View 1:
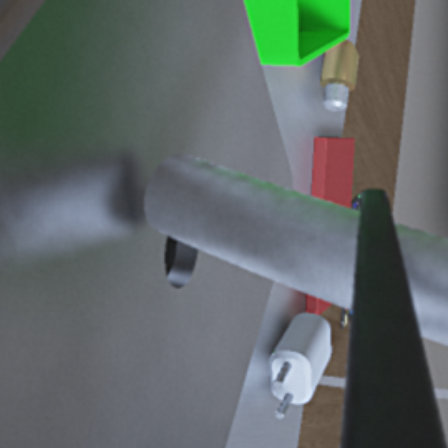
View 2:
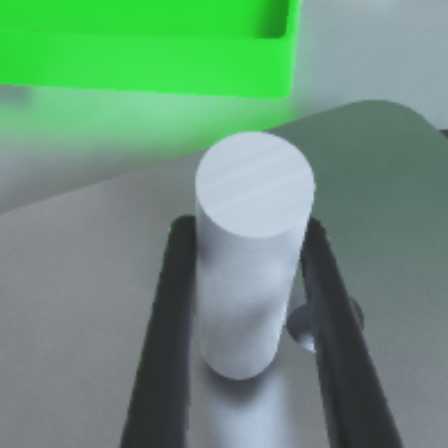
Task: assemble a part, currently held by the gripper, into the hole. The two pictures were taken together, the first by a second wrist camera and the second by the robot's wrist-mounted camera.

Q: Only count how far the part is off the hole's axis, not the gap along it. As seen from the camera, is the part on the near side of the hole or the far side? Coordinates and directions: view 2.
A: near
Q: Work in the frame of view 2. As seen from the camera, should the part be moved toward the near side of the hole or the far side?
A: far
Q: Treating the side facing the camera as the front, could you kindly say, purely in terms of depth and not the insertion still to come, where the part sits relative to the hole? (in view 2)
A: In front of it
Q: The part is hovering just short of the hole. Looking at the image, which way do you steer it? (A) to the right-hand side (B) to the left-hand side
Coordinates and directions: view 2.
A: A
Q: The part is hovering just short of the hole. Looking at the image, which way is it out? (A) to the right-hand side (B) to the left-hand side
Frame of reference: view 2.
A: B
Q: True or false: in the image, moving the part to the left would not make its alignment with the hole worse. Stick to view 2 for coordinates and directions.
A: False
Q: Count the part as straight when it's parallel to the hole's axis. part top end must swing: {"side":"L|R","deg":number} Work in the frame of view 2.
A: {"side":"L","deg":4}
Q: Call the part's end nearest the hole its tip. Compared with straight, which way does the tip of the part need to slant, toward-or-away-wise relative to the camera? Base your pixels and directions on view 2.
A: Toward the camera
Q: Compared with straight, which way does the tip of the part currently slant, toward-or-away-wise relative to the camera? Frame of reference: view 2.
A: Away from the camera
